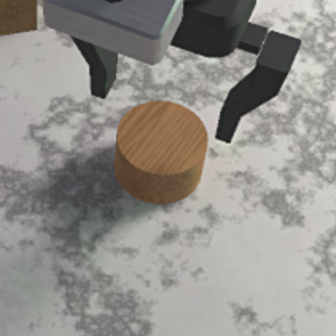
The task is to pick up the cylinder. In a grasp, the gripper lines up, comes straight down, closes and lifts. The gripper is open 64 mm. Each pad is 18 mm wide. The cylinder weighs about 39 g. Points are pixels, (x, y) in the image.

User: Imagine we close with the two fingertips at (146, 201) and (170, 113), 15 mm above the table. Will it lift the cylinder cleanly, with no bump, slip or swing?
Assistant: Yes.
